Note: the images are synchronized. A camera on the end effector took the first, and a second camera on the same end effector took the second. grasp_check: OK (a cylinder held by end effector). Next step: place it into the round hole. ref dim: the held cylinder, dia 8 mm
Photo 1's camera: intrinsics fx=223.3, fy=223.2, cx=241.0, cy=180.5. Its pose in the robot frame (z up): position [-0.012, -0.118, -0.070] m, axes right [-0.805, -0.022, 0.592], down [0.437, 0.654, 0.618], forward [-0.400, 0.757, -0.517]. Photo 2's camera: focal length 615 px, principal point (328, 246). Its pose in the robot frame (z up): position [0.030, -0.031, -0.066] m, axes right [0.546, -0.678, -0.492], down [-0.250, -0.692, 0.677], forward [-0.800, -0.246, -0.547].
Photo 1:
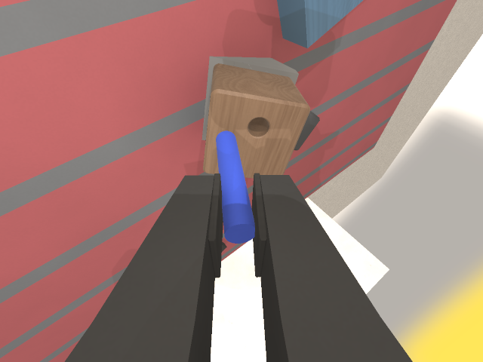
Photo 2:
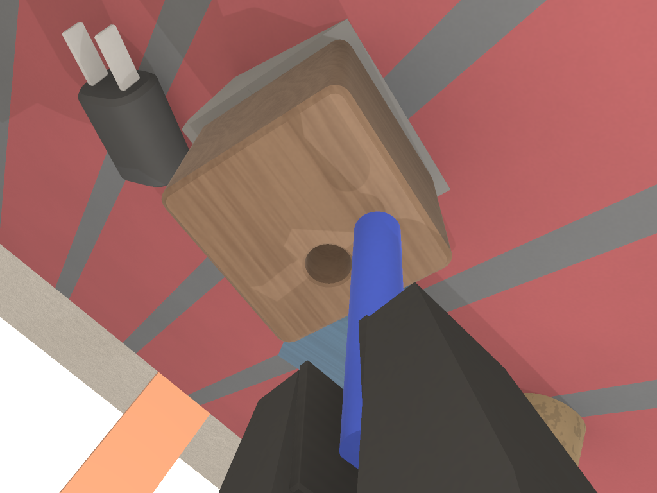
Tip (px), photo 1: (225, 139)
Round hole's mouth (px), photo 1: (258, 128)
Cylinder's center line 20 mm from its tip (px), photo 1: (230, 170)
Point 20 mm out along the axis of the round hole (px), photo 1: (265, 156)
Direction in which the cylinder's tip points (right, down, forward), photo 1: [-0.13, -0.65, 0.75]
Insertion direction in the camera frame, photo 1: [-0.06, -0.67, 0.74]
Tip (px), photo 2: (377, 231)
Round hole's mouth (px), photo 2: (328, 265)
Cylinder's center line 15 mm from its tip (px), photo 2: (376, 285)
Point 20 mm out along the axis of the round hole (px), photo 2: (323, 332)
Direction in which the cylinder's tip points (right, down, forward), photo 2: [0.07, -0.57, 0.82]
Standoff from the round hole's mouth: 5.6 mm
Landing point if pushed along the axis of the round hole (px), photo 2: (376, 216)
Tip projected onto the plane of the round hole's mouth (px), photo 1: (225, 132)

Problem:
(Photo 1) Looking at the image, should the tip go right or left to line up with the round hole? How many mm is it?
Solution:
13.8 mm right

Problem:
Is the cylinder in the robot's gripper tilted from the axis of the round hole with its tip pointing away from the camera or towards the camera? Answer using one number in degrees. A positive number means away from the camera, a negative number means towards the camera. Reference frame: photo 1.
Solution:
1

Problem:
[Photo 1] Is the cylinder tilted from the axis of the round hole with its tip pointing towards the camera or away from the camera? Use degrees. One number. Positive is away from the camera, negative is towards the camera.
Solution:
1

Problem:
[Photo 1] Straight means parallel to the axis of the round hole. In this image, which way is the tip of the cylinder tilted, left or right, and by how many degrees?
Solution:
Left, 4 degrees

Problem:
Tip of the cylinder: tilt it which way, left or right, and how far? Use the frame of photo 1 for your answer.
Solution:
4° to the right
